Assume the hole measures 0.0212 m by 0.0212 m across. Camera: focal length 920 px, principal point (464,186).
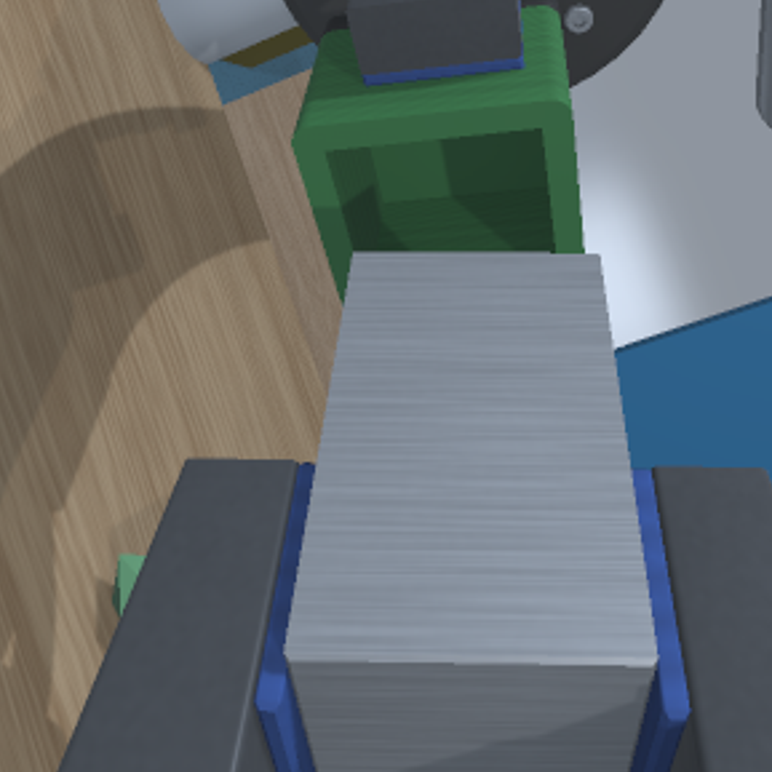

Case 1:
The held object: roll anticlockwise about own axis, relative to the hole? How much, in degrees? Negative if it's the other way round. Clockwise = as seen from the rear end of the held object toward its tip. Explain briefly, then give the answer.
Across its tip, its midline runs from (362,334) to (590,336)
Matched to the hole, that would run from (364,344) to (590,325)
So it's rolled about 8° clockwise
Answer: -8

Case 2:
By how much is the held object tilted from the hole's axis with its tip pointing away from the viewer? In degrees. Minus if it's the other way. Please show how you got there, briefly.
If it were straight, the held object would be seen about 47° from end-on
It's seen about 47° from end-on
Its rear end leans 47 - 47 = 0°
Answer: 0

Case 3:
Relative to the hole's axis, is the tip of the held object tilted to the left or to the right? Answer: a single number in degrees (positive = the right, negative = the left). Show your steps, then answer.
Tip at (476,335)
30 mm back along its center line: (471,718)
If it were straight, that would be at (471,718)
The difference has a component of 0.0 px to the right
At about 17.25 px/mm, that's 0.0 / 17.25 = 0.0 mm
Its rear end leans asin(0.0 / 30) = 0° that way
Answer: 0

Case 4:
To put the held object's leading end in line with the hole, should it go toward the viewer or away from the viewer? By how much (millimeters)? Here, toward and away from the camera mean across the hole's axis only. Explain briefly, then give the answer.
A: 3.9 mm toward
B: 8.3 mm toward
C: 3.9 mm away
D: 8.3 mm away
Tip at (476,335), hole at (448,223)
Gap along the axis ≈ 19.1 mm
Pushed straight in, it lands at (478,194)
Its miss has a component of 30.2 px toward the viewer
Scale that way ≈ 7.65 px/mm
Offset = 30.2 / 7.65 = 3.9 mm
Answer: C
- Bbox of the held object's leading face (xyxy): [353, 249, 599, 409]
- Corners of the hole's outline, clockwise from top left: (324,151), (542,128), (559,288), (369,305)
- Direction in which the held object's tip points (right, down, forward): [0.02, -0.61, 0.79]
